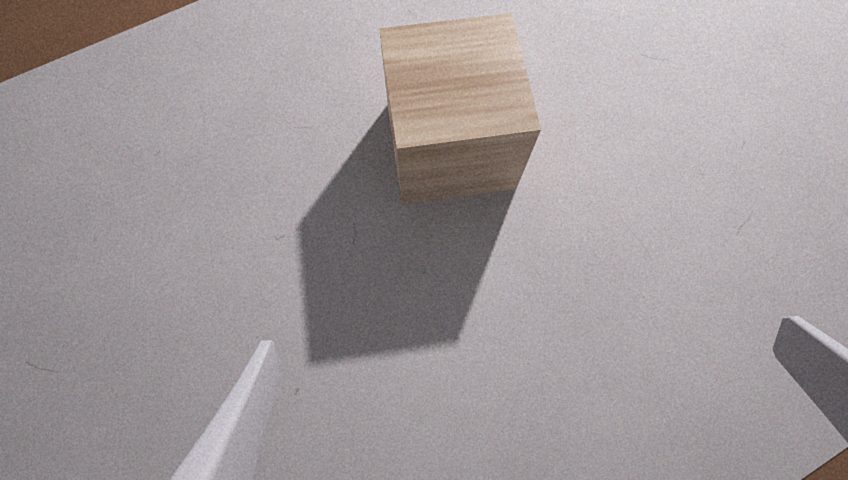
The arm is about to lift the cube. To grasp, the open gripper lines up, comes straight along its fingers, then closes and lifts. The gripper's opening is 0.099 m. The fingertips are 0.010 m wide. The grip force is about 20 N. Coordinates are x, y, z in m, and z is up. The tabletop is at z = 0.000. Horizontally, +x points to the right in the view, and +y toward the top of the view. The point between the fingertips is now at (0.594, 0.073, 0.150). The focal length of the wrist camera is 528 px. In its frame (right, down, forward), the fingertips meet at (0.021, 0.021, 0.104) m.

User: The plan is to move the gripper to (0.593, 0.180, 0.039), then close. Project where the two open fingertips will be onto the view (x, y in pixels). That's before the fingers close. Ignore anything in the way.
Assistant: (358, 144) and (573, 136)

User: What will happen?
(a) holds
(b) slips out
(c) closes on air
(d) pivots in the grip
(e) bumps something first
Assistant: a
